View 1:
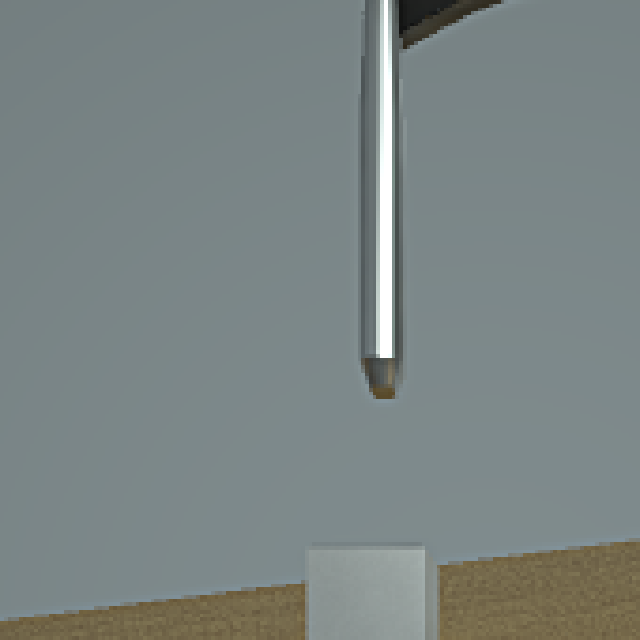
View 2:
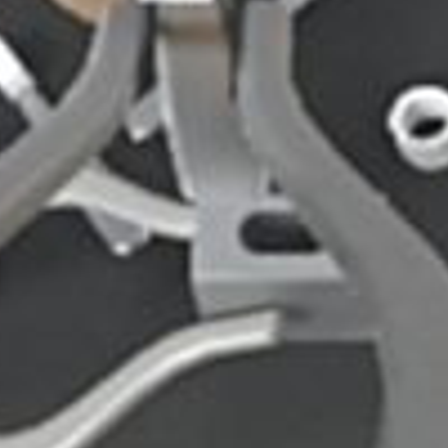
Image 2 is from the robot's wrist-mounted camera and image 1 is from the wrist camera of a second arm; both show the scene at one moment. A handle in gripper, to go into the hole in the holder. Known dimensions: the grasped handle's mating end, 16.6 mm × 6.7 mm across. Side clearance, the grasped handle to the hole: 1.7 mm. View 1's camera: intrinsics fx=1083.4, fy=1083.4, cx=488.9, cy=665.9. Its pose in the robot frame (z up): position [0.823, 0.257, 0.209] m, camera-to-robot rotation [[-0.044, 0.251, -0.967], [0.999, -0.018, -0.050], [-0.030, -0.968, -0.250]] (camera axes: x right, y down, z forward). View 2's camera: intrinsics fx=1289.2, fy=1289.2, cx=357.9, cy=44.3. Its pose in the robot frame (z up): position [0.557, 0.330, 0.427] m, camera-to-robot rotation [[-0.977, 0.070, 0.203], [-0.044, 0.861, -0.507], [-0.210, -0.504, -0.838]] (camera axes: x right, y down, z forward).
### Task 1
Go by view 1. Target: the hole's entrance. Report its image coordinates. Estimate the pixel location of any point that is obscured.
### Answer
[375, 553]

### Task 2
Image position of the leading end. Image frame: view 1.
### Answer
[383, 392]

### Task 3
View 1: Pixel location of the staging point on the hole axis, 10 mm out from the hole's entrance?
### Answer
[375, 497]

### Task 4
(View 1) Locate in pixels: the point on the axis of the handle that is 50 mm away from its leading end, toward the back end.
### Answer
[382, 95]

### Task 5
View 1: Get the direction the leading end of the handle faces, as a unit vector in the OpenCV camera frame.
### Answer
[0.00, 1.00, 0.02]

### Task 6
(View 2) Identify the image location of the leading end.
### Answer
[227, 194]

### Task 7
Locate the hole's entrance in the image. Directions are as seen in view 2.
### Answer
[284, 232]

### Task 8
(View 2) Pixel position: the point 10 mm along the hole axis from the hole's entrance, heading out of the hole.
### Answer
[283, 215]

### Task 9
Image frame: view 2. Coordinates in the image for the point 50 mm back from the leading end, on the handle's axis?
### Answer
[206, 72]

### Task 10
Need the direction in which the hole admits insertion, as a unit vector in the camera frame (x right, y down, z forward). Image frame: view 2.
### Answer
[-0.02, 0.49, 0.87]

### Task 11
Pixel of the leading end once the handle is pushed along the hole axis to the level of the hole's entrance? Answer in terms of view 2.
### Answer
[235, 243]

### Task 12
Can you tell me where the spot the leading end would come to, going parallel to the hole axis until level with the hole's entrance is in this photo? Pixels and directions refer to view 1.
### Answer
[383, 548]

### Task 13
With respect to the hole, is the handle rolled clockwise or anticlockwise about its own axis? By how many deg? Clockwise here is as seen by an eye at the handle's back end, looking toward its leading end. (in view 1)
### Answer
0°

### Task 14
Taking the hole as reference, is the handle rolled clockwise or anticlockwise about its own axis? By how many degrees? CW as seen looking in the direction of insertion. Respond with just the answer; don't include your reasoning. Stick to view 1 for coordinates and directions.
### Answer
0°

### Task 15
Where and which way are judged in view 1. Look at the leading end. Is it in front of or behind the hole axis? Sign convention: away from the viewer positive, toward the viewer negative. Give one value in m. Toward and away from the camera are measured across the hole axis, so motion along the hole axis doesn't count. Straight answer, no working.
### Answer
-0.010

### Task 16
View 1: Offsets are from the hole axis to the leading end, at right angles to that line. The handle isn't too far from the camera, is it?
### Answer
No, it isn't.

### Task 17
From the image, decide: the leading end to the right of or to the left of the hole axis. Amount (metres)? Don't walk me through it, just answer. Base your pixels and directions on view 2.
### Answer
Left, 0.011 m

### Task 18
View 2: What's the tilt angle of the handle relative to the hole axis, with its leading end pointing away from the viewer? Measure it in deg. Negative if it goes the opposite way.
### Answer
0
